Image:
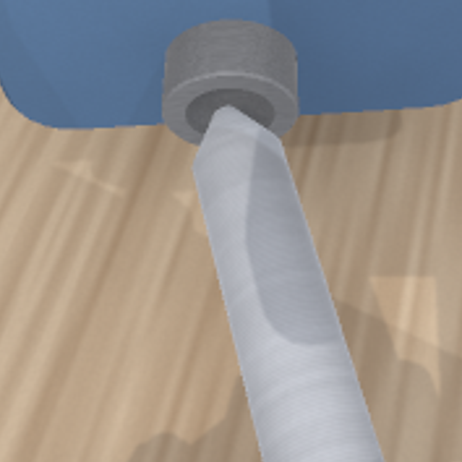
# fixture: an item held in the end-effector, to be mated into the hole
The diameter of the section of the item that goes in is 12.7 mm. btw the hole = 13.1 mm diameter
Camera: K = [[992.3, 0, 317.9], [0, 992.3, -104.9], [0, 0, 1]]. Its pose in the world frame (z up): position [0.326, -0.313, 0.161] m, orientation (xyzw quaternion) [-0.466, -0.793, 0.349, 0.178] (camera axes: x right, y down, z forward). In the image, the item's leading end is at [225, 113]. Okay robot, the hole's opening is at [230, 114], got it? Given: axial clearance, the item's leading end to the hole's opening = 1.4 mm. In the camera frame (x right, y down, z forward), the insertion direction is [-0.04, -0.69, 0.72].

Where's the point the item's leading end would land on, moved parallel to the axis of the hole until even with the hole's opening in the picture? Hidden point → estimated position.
[225, 105]
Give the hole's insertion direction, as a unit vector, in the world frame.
[-0.84, -0.54, 0.00]
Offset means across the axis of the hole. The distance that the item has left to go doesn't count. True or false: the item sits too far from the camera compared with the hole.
False
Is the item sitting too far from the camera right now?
No
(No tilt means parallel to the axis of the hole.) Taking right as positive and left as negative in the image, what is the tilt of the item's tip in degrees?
-14°
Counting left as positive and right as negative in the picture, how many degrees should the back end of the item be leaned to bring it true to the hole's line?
14°
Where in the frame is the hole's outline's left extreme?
[185, 114]
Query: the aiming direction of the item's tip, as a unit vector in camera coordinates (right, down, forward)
[-0.29, -0.65, 0.70]
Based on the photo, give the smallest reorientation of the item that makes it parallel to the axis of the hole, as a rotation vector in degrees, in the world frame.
[0, 0, -15]
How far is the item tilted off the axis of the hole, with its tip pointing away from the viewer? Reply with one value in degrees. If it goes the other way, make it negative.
2
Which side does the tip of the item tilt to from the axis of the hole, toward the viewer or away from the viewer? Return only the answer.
Away
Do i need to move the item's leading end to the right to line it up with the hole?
Yes
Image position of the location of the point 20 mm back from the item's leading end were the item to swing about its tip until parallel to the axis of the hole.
[221, 245]
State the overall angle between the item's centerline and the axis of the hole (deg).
15
